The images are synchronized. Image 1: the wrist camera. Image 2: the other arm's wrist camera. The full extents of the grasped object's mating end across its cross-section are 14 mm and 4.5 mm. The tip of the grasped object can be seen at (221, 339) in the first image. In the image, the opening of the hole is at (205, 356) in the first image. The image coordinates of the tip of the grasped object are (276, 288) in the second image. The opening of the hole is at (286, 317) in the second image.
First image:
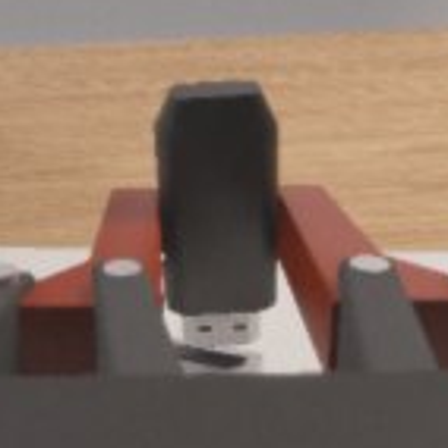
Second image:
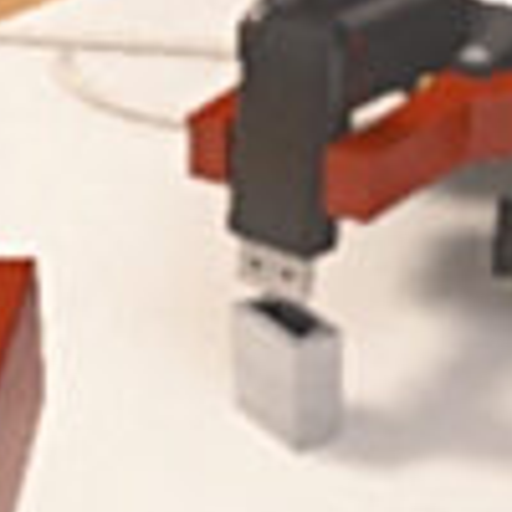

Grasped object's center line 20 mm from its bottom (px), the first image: (218, 245)
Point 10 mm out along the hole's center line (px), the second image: (285, 266)
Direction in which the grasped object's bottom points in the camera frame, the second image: [-0.08, 0.91, 0.41]
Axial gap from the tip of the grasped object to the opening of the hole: 4 mm
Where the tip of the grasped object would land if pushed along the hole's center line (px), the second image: (276, 310)
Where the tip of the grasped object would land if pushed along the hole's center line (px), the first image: (220, 360)
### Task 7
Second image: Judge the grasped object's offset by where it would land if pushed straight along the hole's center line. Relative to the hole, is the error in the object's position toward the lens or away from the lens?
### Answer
Away from the lens
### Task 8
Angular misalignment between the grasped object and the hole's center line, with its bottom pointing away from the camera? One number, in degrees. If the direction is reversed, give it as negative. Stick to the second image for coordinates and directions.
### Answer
-4.6
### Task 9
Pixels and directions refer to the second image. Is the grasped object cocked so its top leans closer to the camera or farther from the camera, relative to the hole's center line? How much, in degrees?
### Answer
4.6° farther
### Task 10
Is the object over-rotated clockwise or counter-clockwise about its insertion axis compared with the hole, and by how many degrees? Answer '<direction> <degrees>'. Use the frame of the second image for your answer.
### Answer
counter-clockwise 22.2
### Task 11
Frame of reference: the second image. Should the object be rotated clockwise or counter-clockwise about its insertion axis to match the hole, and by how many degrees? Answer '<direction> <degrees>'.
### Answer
clockwise 22.2
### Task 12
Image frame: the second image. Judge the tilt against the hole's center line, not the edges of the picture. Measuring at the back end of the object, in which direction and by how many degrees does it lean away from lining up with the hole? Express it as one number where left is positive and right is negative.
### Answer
-6.1°
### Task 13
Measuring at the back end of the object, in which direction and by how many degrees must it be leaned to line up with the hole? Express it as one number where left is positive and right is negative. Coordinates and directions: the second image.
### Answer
+6.1°
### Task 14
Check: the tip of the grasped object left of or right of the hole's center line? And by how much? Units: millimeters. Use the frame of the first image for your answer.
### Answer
3 mm right
